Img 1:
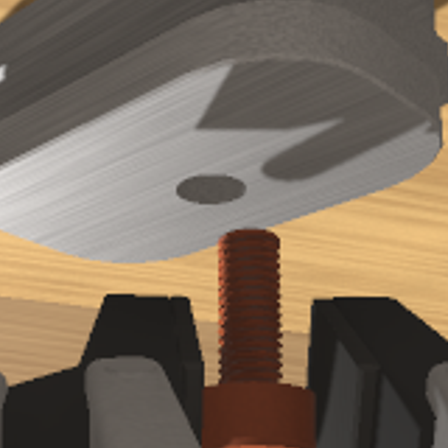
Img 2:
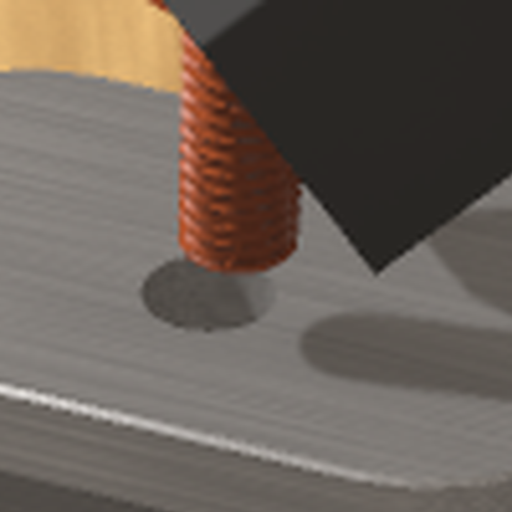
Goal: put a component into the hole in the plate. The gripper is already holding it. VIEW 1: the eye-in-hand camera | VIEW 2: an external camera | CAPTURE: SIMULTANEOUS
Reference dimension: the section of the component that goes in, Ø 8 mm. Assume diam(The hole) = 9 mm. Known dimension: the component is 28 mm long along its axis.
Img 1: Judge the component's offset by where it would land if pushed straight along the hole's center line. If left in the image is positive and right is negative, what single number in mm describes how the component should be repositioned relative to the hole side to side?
+4.7 mm

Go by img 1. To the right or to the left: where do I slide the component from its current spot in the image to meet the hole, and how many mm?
To the left, 4.7 mm

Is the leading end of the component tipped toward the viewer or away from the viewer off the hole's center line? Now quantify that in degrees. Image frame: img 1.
0 degrees
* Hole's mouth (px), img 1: x=211, y=189
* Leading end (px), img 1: x=248, y=239
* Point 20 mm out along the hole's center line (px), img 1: x=211, y=340
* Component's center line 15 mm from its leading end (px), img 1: x=250, y=354
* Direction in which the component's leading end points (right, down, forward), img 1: [0.02, -0.97, 0.24]
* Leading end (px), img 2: x=238, y=243
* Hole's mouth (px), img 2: x=208, y=292
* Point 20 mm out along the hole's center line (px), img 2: x=213, y=27
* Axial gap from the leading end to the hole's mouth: 6.7 mm
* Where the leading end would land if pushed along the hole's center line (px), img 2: x=236, y=330
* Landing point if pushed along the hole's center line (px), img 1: x=248, y=190
